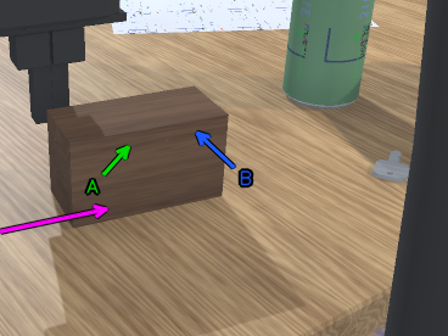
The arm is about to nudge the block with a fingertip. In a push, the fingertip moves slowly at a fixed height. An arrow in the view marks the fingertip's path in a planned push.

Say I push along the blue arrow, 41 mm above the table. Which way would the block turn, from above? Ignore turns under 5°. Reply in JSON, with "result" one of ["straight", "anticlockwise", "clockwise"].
{"result": "anticlockwise"}
